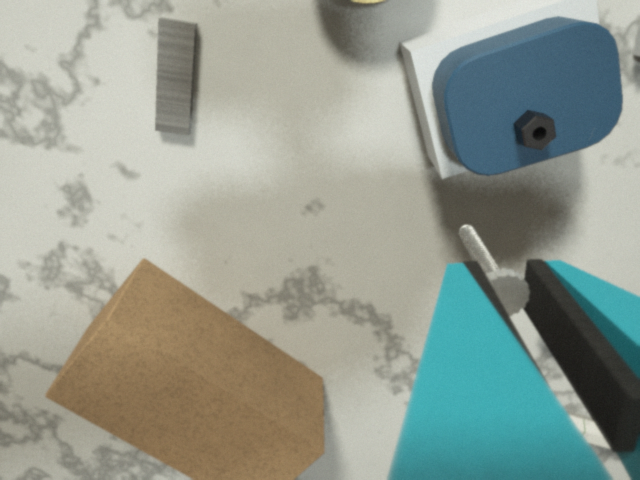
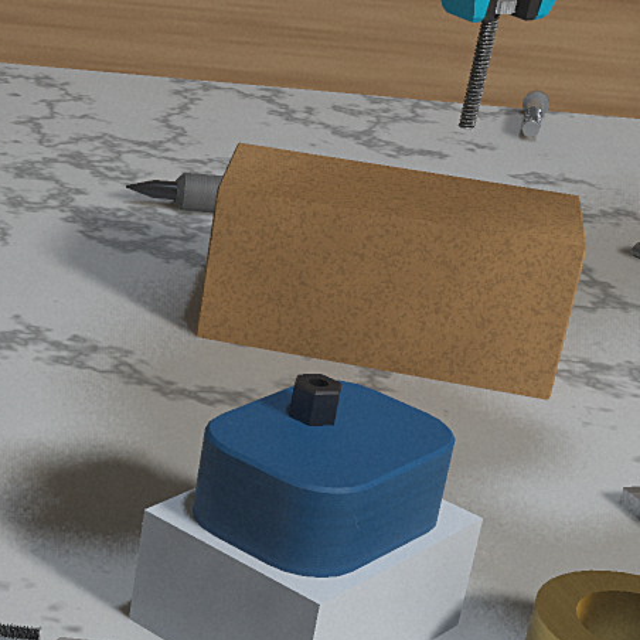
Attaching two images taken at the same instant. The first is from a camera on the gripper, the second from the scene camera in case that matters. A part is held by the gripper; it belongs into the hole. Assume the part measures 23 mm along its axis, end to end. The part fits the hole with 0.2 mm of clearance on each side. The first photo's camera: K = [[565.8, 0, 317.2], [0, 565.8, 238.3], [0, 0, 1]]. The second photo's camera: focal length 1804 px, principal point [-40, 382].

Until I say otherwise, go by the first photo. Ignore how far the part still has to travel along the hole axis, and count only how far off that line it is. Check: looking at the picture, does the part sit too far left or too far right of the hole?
Too far left
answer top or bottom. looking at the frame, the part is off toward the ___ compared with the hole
bottom
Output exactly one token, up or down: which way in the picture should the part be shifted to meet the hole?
up
